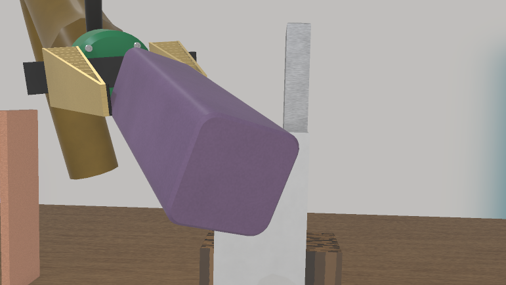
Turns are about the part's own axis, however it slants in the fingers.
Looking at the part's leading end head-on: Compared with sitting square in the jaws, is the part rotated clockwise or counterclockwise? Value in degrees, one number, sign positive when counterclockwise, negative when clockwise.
-23

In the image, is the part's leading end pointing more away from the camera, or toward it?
Toward
